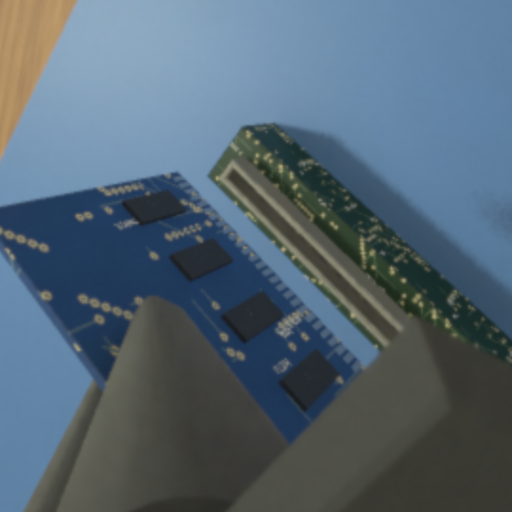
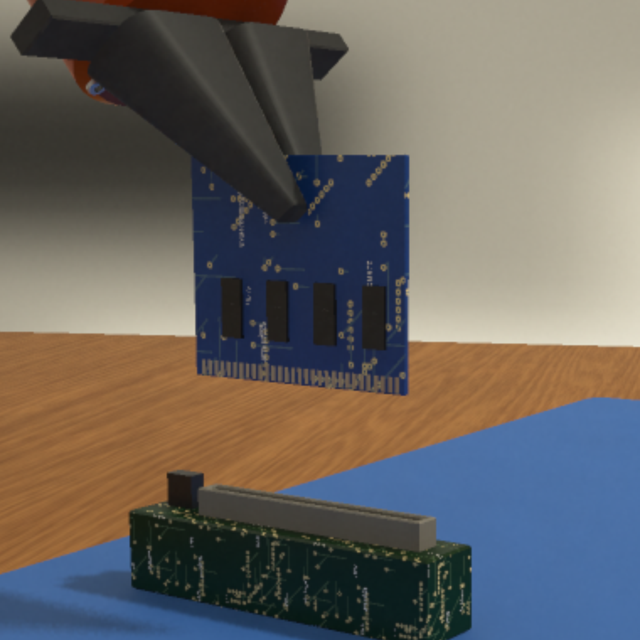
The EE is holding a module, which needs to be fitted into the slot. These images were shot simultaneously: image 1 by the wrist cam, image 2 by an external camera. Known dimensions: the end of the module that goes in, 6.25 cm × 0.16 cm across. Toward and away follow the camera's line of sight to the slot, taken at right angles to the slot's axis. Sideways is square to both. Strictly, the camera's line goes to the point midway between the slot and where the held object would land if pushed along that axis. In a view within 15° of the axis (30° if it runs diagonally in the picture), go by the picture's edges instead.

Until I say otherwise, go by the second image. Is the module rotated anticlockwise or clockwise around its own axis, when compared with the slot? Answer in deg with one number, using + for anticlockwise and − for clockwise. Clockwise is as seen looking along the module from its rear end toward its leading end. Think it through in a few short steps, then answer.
Across its leading end, its midline runs from (202, 374) to (402, 395)
Matched to the slot, that would run from (202, 374) to (402, 395)
So it's rolled about 0°
Answer: 0
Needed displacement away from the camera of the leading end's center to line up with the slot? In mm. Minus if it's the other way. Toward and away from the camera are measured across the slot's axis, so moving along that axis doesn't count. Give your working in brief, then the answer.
The second image: leading end at (297, 384), slot at (311, 501)
The first image: leading end at (274, 276), slot at (317, 261)
Let g be the gap along the axis, d the offset away from the second image's camera, and s the offset to the right in the second image
s ≈ -3.0 mm
In the second image it looks 27.8 mm out along the axis: 0.98 g + 0.22 d = 27.8
In the first image it looks -1.7 mm across the axis (down is positive): 0.82 d - 0.57 s = -1.7
Solving: g = 29.3 mm, d = -4.2 mm
Answer: 4.2
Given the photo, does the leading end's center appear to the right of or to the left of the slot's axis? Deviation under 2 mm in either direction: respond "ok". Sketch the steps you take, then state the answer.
Leading end at (297, 384), slot at (311, 501)
Gap along the axis ≈ 29.4 mm
Pushed straight in, it lands at (299, 505)
Its miss has a component of 12.3 px to the left
Scale that way ≈ 4.15 px/mm
Offset = 12.3 / 4.15 = 3.0 mm
Answer: Left
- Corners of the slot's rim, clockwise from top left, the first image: (233, 168), (425, 359), (415, 369), (225, 178)
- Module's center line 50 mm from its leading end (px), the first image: (111, 368)
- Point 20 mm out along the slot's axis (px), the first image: (281, 282)
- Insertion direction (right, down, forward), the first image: [0.53, -0.03, 0.85]
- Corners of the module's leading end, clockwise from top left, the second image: (200, 375), (204, 374), (404, 394), (400, 395)
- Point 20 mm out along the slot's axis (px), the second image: (310, 420)
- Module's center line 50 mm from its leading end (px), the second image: (295, 168)
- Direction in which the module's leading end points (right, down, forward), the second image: [-0.01, 0.98, 0.20]
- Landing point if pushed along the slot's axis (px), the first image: (328, 246)
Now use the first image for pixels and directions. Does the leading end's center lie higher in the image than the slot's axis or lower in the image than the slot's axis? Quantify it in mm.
Higher, 1.7 mm
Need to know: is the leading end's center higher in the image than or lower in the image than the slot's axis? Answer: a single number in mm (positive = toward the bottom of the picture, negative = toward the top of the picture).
-1.7
